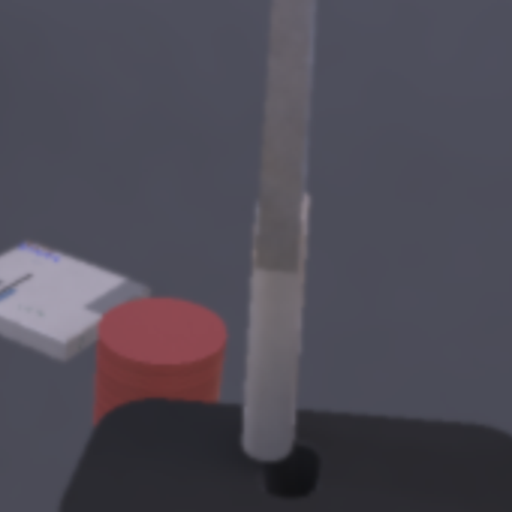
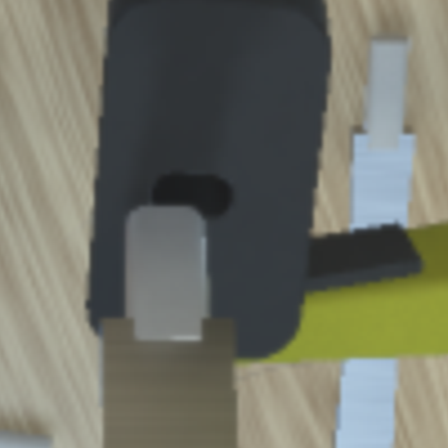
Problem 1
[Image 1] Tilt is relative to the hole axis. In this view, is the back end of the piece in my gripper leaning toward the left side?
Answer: No

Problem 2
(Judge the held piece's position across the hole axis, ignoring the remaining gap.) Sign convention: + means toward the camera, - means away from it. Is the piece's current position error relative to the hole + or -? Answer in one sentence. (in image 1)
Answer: The error is -.

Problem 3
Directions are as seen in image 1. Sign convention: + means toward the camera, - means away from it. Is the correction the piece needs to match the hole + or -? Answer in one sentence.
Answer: The correction is +.

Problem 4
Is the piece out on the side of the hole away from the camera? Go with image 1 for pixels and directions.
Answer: Yes

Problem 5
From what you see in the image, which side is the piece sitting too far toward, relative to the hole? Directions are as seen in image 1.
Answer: The left

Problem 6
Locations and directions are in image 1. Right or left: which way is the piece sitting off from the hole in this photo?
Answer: left

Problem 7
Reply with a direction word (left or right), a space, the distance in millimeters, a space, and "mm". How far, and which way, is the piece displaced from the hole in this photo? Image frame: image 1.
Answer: left 2.0 mm
